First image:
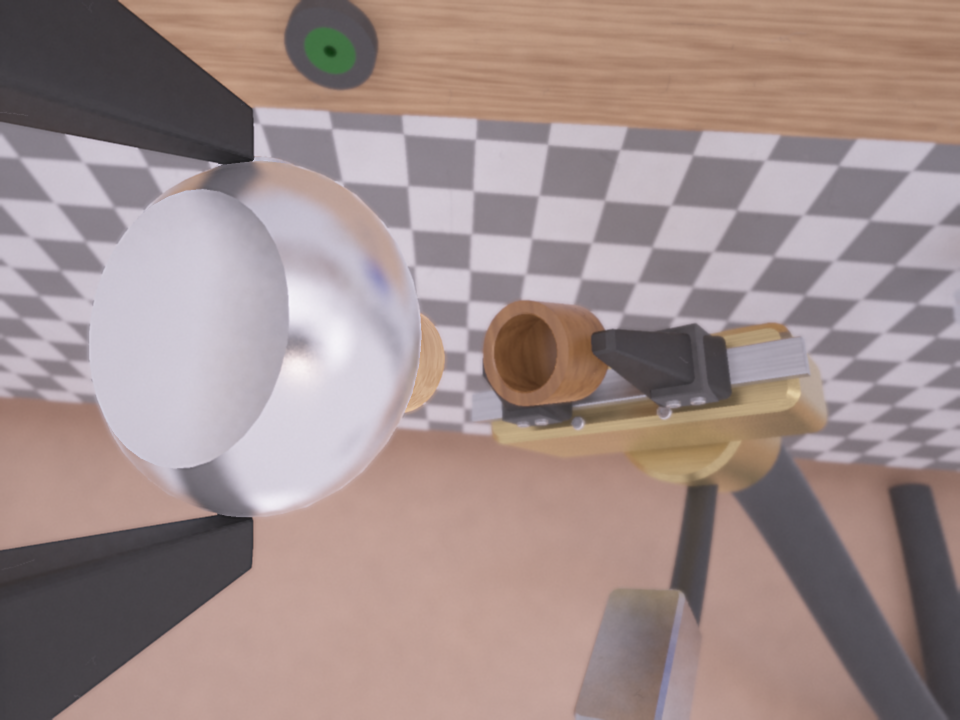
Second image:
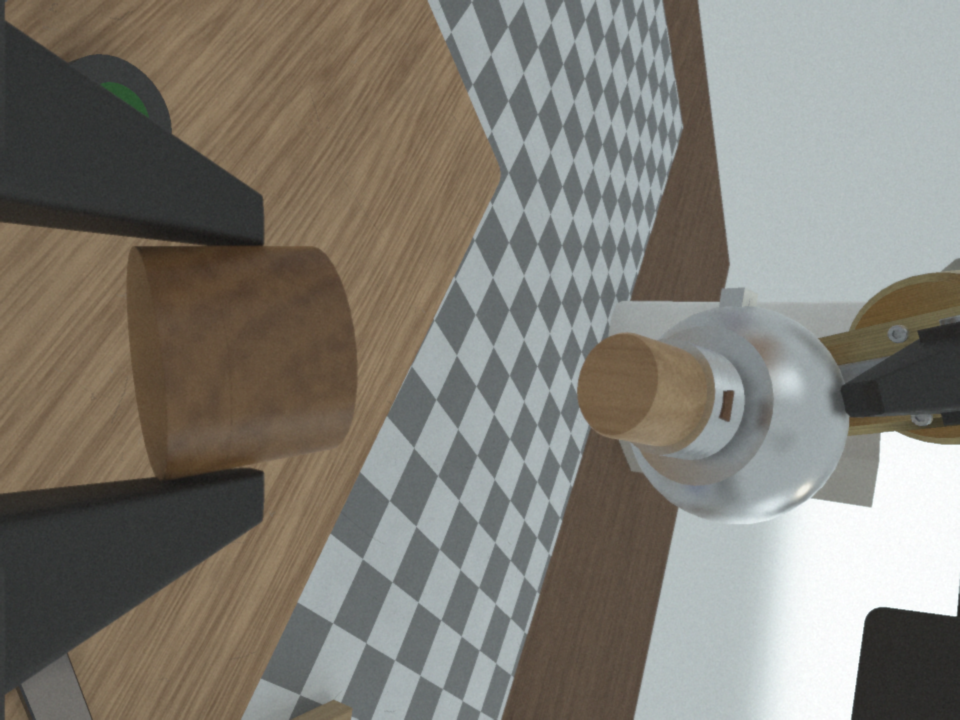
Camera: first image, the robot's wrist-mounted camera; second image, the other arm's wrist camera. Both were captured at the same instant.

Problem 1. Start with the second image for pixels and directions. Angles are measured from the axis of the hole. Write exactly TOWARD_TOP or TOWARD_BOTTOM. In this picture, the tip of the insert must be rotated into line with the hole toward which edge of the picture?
TOWARD_BOTTOM
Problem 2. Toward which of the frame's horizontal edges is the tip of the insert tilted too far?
Toward the top edge
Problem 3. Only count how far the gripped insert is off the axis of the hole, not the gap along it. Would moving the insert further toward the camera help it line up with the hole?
No
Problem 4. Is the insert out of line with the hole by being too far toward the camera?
Yes
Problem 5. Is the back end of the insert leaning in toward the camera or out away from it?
away
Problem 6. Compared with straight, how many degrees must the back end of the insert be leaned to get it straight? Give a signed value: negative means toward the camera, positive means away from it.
-4°
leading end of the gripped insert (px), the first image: [400, 360]
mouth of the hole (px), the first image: [523, 352]
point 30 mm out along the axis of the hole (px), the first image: [455, 353]
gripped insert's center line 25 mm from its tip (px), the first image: [326, 349]
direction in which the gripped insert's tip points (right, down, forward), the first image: [0.43, 0.08, 0.90]
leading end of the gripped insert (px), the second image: [615, 383]
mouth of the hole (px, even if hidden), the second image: [315, 348]
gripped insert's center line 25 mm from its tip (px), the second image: [686, 402]
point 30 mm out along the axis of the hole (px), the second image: [473, 334]
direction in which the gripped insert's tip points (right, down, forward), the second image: [-0.79, -0.19, -0.58]
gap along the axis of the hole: 61.5 mm
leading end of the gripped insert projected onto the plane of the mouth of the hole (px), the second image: [332, 432]
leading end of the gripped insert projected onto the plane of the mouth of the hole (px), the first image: [561, 358]
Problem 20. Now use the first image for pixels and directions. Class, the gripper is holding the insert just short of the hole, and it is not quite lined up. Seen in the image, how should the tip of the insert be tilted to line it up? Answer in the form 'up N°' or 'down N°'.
up 5°
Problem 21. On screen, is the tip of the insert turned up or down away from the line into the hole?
down
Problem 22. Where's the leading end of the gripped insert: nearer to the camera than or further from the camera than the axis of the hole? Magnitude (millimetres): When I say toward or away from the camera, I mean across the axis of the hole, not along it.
13.3 mm nearer
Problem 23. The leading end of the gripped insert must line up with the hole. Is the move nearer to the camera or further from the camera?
further
